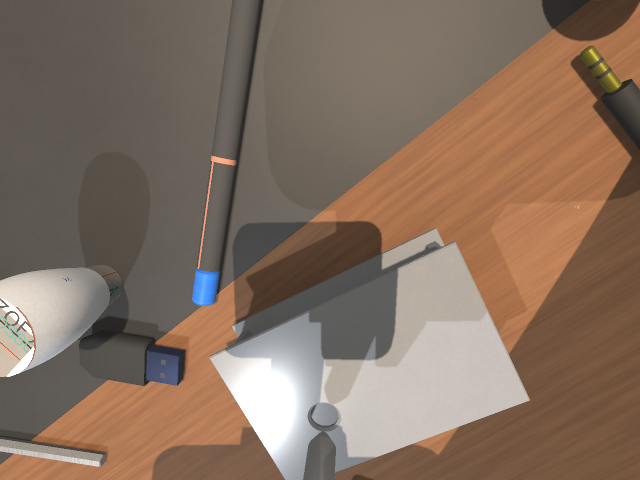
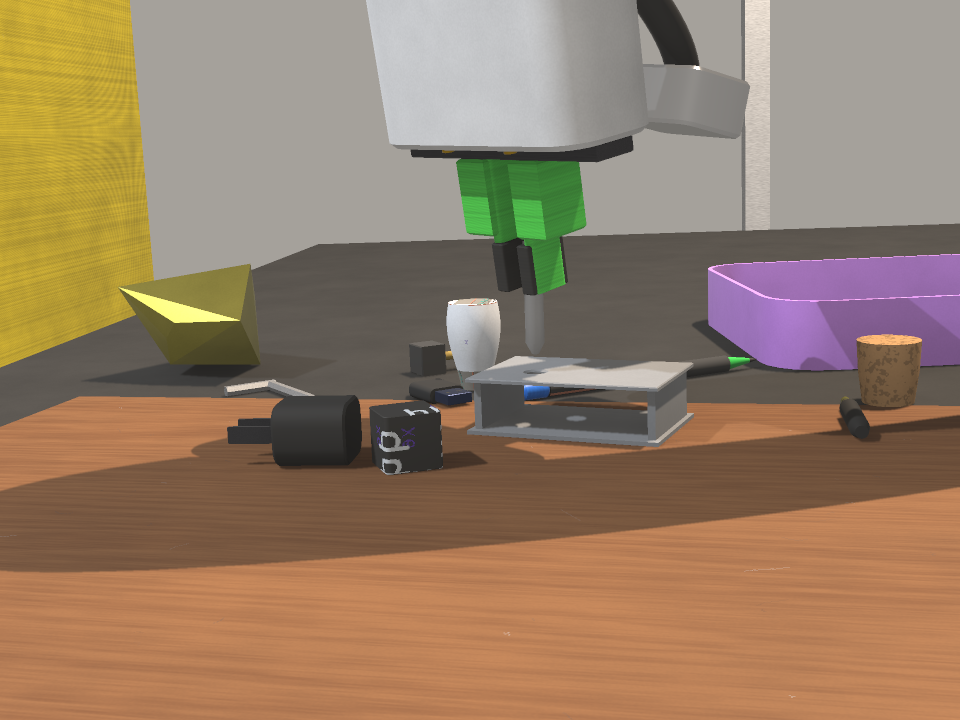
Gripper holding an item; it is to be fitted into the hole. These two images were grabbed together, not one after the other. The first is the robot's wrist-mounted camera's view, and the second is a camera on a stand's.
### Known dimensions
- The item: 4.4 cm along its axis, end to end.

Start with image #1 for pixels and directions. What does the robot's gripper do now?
It's lined up and straight, so guide it straight in.
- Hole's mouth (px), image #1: (324, 417)
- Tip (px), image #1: (323, 435)
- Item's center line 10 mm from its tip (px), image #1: (320, 466)
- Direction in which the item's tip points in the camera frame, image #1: [0.09, -0.20, 0.98]
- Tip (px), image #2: (535, 353)
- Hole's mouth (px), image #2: (535, 371)
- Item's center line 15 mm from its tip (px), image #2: (534, 315)
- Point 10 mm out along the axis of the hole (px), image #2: (534, 346)
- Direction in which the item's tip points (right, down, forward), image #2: [0.04, 0.98, 0.17]
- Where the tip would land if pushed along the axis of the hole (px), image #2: (536, 371)
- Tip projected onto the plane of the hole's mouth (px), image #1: (325, 417)
